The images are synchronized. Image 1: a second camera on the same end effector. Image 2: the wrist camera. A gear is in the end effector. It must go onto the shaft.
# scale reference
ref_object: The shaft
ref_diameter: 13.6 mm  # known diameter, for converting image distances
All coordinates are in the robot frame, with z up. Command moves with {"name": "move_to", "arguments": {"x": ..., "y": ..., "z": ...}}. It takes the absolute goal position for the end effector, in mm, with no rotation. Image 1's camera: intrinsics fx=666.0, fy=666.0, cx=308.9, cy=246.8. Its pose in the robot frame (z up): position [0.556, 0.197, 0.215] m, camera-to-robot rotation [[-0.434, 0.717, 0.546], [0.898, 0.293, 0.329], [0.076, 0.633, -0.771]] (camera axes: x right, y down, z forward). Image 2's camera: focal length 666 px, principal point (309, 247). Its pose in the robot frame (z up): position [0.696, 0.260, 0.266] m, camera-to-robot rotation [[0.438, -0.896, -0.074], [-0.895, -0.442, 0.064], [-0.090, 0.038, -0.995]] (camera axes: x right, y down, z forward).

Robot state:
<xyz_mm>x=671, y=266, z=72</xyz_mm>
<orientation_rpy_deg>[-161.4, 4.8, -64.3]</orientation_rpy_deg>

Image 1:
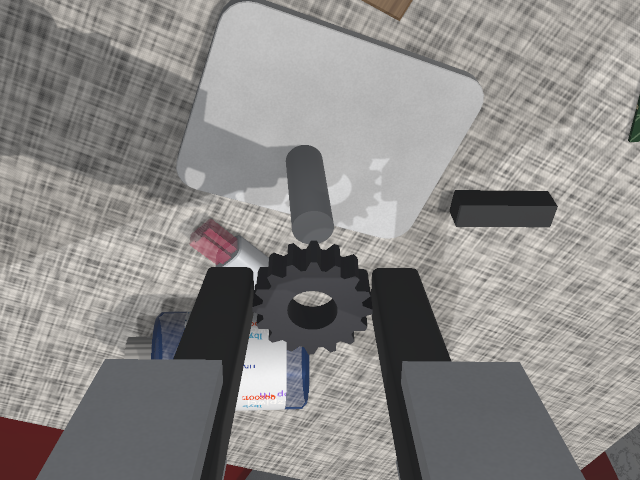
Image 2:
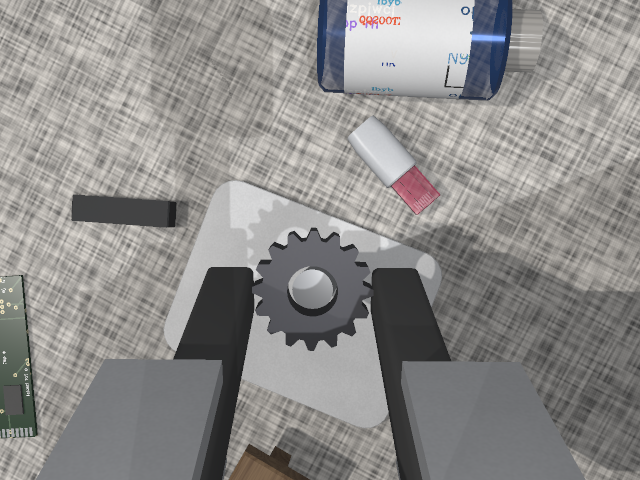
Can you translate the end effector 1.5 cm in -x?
{"name": "move_to", "arguments": {"x": 656, "y": 266, "z": 72}}
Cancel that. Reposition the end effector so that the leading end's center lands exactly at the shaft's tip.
{"name": "move_to", "arguments": {"x": 667, "y": 266, "z": 48}}
